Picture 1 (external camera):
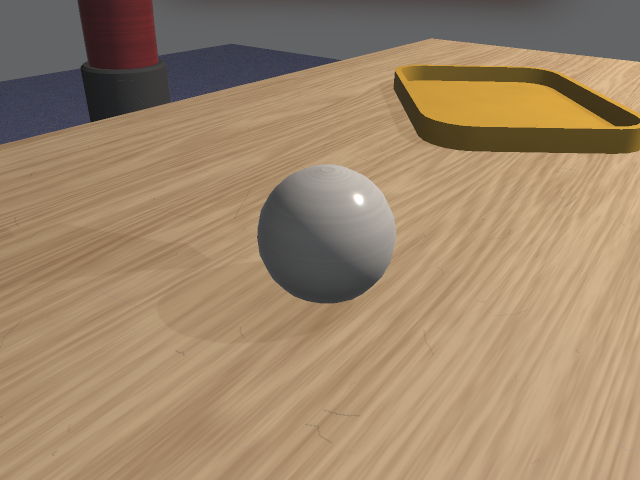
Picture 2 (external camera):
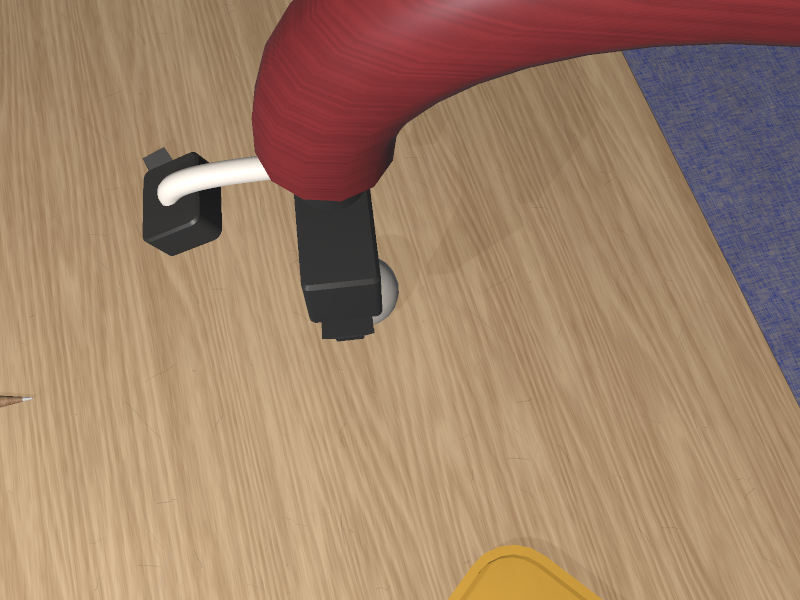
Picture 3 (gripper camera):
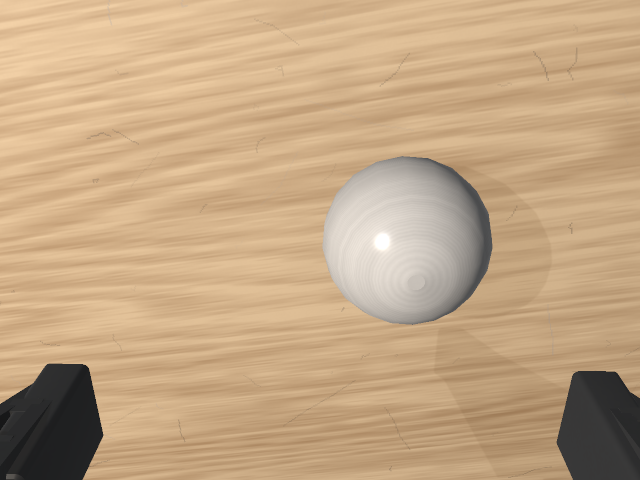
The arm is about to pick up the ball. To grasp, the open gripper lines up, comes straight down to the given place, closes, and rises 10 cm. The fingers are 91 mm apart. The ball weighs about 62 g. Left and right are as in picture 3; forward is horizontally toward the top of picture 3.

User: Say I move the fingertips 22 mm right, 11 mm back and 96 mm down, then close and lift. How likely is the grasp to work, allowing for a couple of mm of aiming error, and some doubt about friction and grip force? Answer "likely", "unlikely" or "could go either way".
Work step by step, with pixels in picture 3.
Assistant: Open fingertips: [264, 239] and [525, 242]
Their height above the table: 31 mm
Way in: clear.
The fingers overlap it by 27 mm from their tips.
Width at the pads: 57 mm
Once gripped, the pads press on it about 10° from head-on.
Weight: about 62 g
Center of mass: [405, 240], 1 mm horizontally from the middle of where it's gripped
The pads can hold that.
Answer: likely

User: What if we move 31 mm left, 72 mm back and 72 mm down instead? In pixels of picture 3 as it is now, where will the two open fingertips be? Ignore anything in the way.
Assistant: [117, 419] and [370, 423]

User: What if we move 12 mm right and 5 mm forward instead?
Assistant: [153, 381] and [631, 388]

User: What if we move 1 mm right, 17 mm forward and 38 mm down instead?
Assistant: [145, 240] and [524, 243]

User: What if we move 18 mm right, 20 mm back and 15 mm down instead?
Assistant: [212, 424] and [603, 430]
